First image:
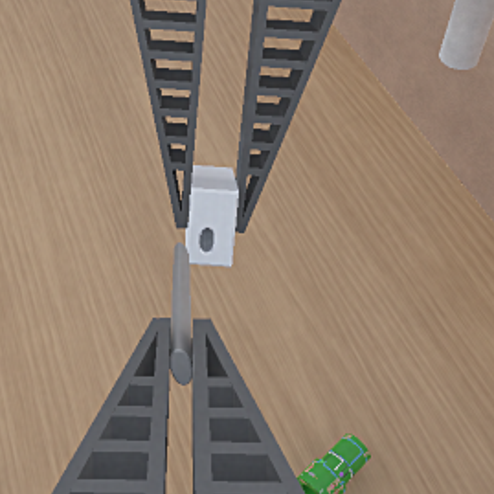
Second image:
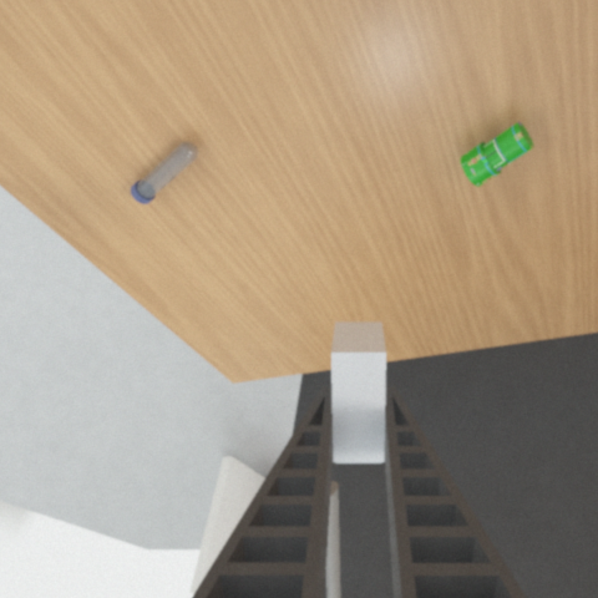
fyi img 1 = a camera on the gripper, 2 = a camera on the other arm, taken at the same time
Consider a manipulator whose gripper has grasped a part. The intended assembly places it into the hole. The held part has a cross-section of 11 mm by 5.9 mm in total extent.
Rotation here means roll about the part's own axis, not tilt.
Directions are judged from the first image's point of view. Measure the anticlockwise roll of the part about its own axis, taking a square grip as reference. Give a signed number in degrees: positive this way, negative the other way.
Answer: 12
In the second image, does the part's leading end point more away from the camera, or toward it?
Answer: toward
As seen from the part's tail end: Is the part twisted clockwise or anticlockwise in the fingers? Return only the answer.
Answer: anticlockwise
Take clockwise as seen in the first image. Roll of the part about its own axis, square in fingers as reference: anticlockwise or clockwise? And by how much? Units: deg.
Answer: 12° anticlockwise
